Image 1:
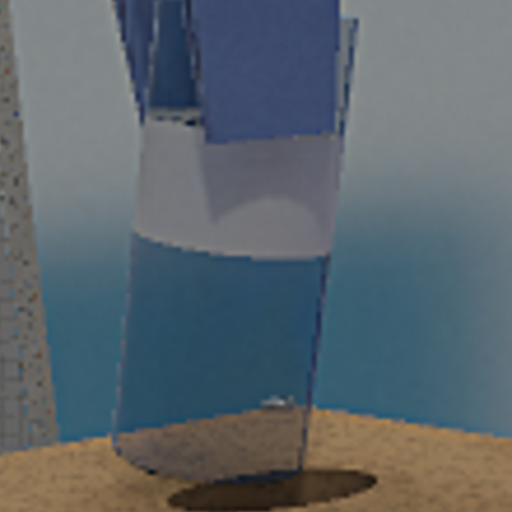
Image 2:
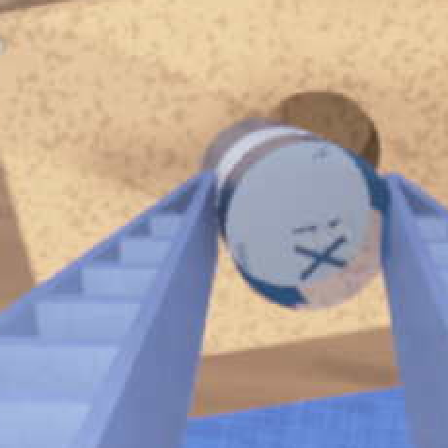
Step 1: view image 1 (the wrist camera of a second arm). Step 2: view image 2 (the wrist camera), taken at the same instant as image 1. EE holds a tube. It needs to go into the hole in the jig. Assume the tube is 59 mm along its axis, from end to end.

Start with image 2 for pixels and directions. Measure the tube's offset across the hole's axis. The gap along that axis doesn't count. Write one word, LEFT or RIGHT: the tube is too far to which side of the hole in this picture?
LEFT
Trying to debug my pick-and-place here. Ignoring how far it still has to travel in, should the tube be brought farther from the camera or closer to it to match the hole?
Closer
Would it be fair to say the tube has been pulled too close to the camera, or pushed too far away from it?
pushed
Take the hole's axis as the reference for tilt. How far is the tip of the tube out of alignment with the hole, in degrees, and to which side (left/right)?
10 degrees, left
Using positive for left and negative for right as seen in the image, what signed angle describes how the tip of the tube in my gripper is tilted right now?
10°
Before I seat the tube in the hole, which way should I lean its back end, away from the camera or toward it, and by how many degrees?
Away from the camera, by 11 degrees.
